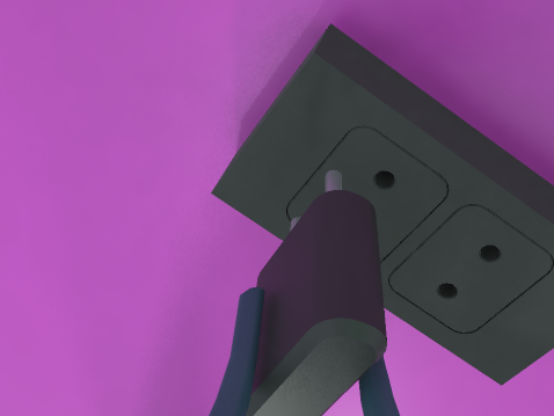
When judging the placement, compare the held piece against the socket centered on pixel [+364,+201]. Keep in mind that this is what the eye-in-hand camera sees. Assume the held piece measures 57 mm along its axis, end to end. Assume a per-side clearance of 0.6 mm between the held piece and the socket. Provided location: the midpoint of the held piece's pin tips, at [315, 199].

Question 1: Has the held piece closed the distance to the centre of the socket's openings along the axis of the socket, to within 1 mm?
no
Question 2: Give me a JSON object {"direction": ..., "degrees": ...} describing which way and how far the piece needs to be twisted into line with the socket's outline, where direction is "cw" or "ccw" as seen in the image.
{"direction": "cw", "degrees": 4}
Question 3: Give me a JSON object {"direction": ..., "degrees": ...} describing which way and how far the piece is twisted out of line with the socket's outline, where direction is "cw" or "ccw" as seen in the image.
{"direction": "ccw", "degrees": 4}
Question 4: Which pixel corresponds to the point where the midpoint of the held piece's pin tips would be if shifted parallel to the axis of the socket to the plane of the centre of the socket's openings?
[322, 180]
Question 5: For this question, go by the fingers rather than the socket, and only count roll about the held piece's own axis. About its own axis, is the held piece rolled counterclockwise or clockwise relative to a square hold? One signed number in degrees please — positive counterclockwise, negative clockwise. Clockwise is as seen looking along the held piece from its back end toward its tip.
-30
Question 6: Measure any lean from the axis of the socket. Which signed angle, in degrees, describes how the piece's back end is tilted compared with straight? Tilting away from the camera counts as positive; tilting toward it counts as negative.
+4°
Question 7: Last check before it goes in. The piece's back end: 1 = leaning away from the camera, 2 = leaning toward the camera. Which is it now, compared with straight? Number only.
1
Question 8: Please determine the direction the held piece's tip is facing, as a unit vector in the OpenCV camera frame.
[0.00, -0.56, 0.83]
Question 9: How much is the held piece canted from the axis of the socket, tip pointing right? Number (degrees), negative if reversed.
-11
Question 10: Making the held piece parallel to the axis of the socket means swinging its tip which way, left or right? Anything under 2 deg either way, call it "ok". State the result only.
right
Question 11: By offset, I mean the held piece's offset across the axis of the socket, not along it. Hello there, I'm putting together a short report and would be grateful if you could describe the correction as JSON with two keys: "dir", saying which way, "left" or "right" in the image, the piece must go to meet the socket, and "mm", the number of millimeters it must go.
{"dir": "right", "mm": 13}
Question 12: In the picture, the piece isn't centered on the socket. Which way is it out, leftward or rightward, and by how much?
Leftward, 13 mm
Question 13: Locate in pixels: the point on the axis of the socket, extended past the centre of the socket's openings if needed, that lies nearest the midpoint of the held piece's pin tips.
[360, 220]
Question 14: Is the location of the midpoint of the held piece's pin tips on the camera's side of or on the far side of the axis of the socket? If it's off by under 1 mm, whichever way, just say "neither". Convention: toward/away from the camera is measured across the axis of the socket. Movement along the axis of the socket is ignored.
camera's side
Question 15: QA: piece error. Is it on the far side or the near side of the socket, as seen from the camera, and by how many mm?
Near side, 3 mm
